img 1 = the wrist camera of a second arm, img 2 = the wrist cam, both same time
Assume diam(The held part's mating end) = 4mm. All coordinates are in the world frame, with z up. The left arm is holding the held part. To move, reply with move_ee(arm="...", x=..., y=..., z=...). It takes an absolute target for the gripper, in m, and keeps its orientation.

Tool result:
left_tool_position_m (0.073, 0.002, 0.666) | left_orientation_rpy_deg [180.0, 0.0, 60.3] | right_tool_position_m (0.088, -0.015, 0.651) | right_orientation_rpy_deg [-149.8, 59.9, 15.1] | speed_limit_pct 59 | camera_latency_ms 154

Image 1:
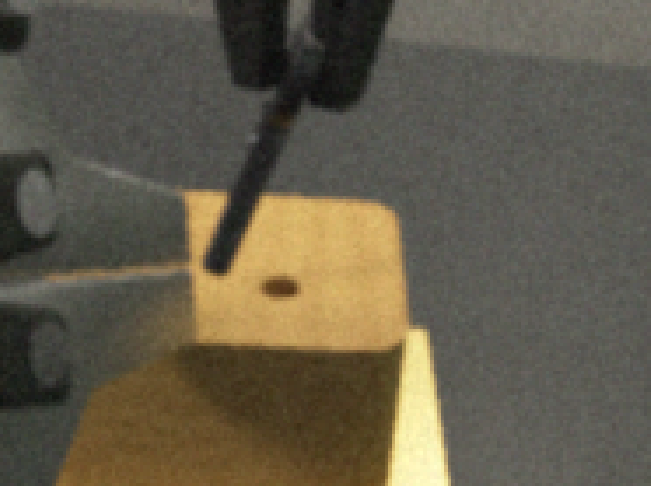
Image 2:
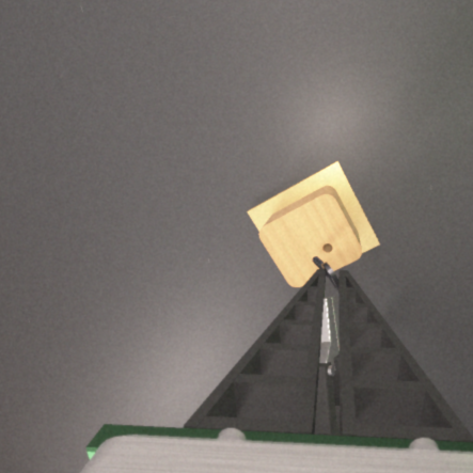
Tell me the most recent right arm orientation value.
[-149.8, 59.9, 15.1]
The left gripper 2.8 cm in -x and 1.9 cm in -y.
move_ee(arm="left", x=0.045, y=-0.017, z=0.666)
